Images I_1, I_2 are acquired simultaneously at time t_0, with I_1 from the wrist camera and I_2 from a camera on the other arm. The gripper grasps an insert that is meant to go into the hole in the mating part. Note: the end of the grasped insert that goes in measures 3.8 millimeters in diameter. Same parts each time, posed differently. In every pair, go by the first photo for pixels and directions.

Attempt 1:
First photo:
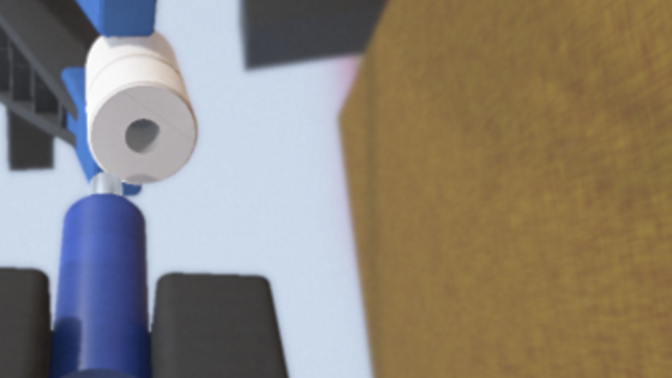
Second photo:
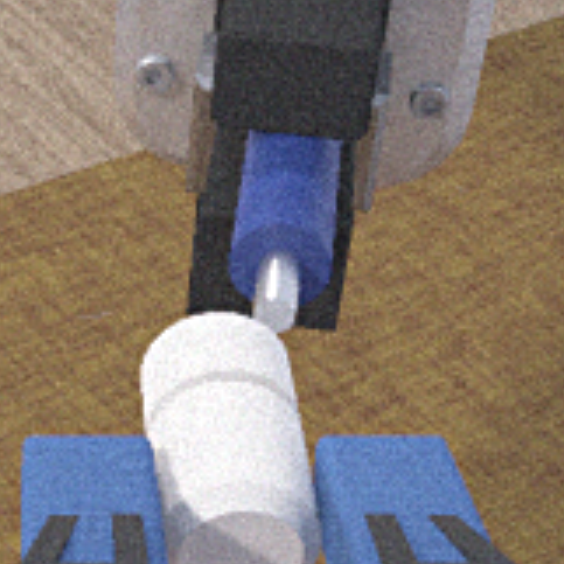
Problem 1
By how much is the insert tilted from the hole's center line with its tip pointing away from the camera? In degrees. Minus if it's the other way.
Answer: -10
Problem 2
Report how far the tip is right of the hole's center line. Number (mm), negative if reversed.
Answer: -4.9
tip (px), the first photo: (105, 184)
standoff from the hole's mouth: 2.4 mm

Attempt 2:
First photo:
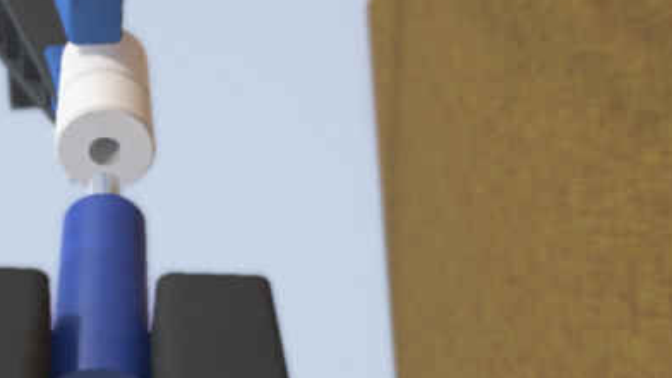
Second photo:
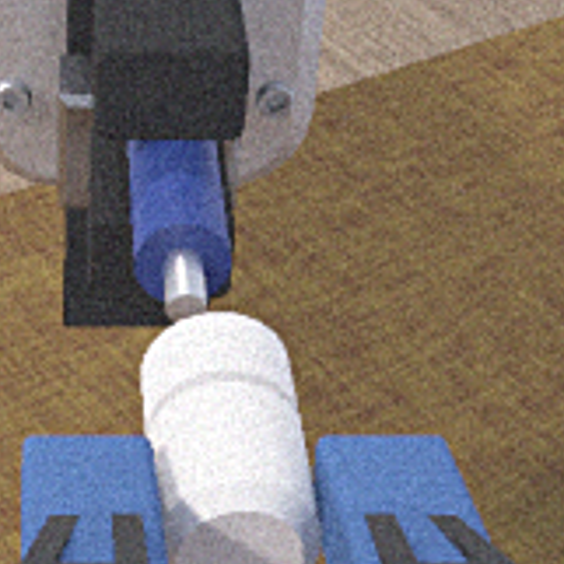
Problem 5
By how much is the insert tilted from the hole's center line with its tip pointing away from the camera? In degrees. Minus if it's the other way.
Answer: -1
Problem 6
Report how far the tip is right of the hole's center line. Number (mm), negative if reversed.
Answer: +0.1
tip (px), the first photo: (105, 184)
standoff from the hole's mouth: 9.4 mm

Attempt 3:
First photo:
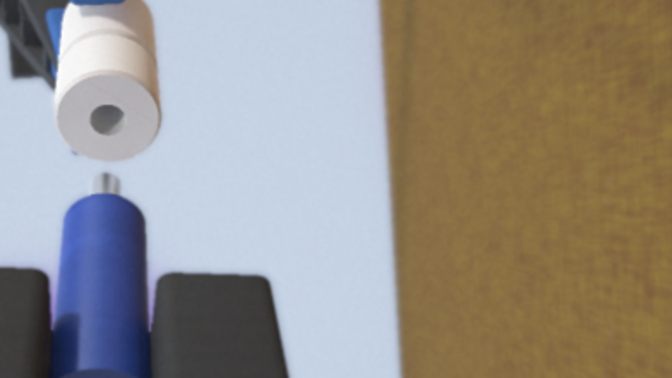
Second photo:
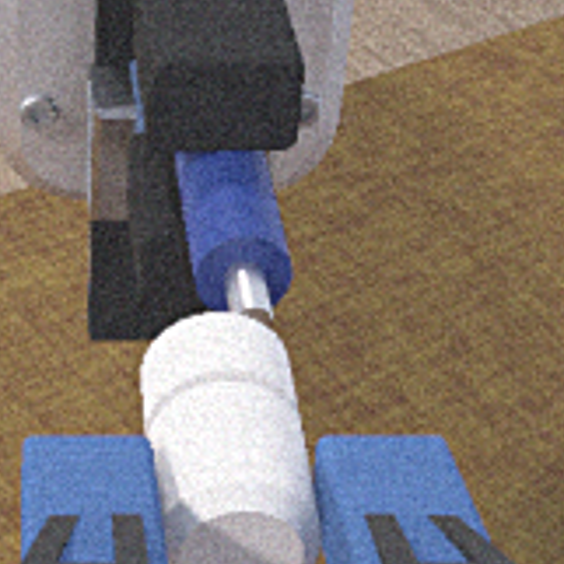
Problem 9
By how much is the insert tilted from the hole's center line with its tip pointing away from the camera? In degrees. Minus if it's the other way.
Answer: +1
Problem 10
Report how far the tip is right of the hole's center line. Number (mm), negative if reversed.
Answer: -0.1
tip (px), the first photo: (105, 184)
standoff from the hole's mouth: 7.1 mm

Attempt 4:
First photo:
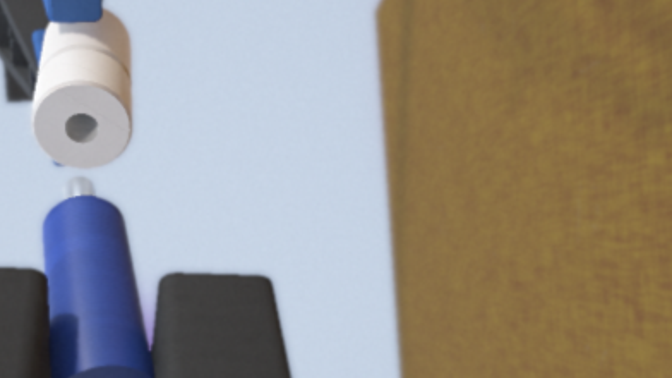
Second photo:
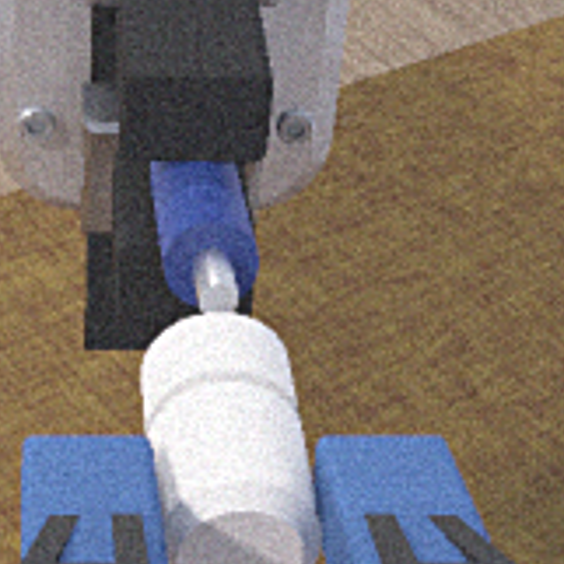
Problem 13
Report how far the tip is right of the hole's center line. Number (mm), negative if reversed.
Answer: +0.2
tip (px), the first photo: (78, 188)
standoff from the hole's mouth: 10.9 mm

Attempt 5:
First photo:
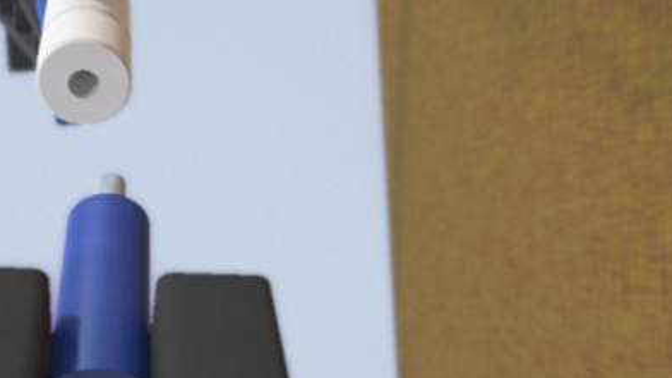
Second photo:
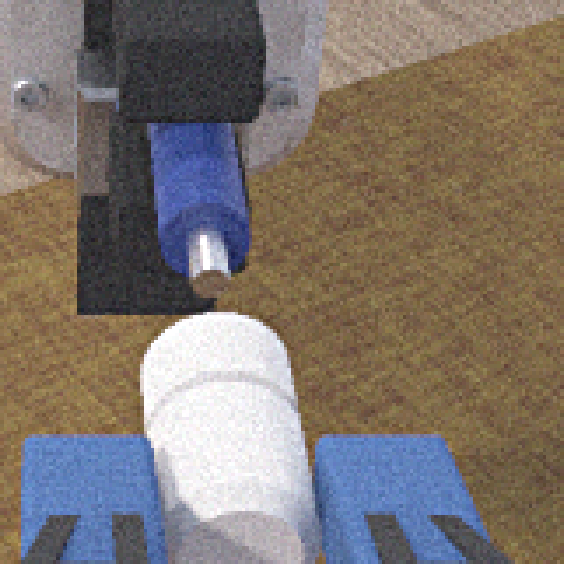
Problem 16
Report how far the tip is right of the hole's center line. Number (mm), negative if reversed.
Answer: +4.0
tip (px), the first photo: (111, 184)
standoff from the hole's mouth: 19.6 mm
